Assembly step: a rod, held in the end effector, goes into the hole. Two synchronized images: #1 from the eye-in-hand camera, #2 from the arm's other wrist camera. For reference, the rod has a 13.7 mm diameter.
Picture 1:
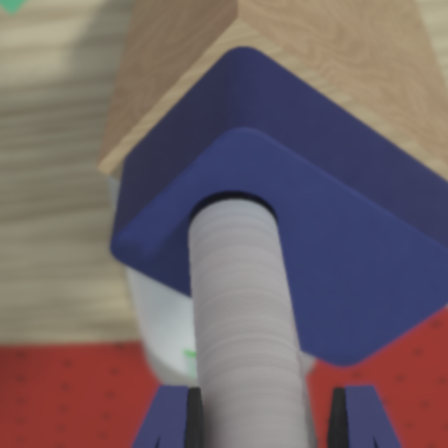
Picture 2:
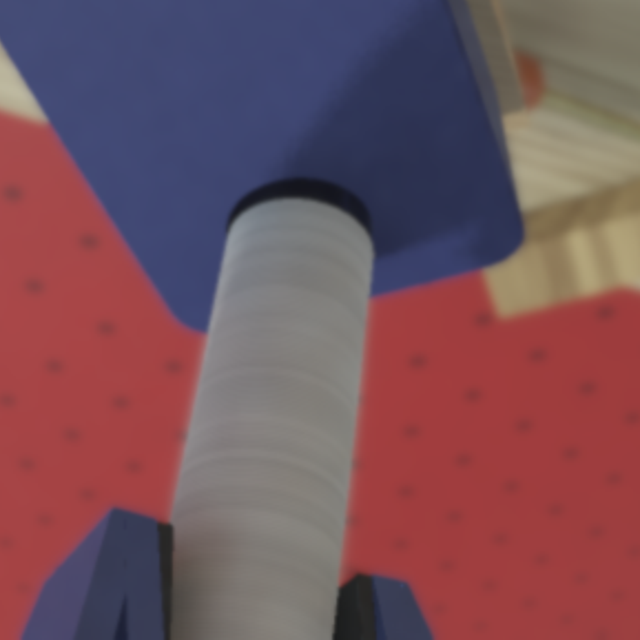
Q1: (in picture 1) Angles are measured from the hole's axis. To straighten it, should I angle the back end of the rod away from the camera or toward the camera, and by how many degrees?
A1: Away from the camera, 5 degrees
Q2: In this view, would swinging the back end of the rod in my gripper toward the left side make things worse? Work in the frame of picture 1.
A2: No
